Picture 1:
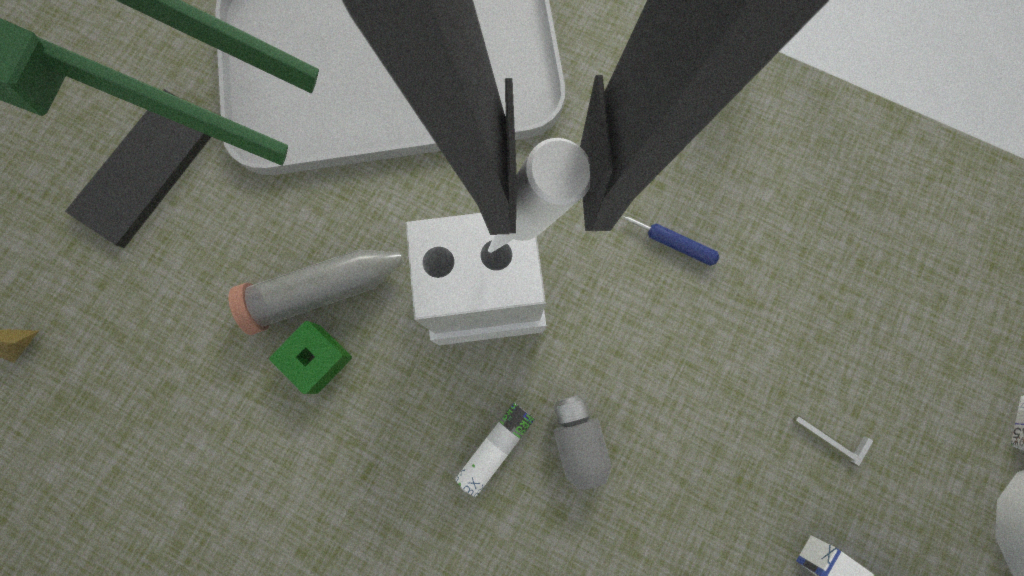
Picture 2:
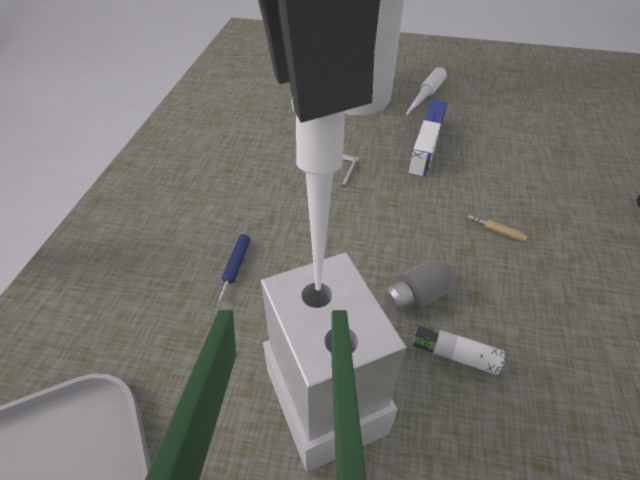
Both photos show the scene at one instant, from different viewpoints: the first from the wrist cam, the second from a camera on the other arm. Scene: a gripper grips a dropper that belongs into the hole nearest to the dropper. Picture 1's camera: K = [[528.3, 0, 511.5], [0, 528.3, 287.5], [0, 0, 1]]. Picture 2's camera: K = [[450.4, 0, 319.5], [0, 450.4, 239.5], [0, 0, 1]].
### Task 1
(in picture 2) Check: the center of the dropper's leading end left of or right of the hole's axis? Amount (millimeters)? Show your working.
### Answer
Lower end at (318, 288), hole at (316, 294)
Gap along the axis ≈ 7.0 mm
Pushed straight in, it lands at (317, 298)
Its miss has a component of 1.1 px right
Scale that way ≈ 2.4 px/mm
Offset = 1.1 / 2.4 = 0.5 mm
=> 0.5 mm right
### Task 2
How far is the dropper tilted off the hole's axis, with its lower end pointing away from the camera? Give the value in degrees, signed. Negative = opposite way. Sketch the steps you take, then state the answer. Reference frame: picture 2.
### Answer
If it were straight, the dropper would be seen about 37° from end-on
It's seen about 50° from end-on
Its back end leans 50 - 37 = 13° farther from the camera, so its lower end points closer to the camera
=> -13
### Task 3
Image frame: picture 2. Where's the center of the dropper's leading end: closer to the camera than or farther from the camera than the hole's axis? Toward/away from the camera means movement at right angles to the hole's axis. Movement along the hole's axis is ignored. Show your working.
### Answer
Picture 2: lower end at (318, 288), hole at (316, 294)
Picture 1: lower end at (490, 250), hole at (496, 254)
Let g be the gap along the axis, d the offset away from picture 2's camera, and s the offset to the right in picture 2
s ≈ 0.5 mm
In picture 2 it looks 2.5 mm out along the axis: 0.59 g + 0.81 d = 2.5
In picture 1 it looks -2.0 mm across the axis (right is positive): 0.9 d - 0.43 s = -2.0
Solving: g = 7.0 mm, d = -2.0 mm
=> Closer
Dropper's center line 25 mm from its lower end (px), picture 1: (502, 236)
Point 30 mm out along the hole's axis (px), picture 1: (493, 233)
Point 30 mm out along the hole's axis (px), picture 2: (317, 246)
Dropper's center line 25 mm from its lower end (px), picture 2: (318, 237)
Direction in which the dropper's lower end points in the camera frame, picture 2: [-0.01, 0.83, 0.56]
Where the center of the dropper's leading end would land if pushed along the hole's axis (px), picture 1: (491, 254)
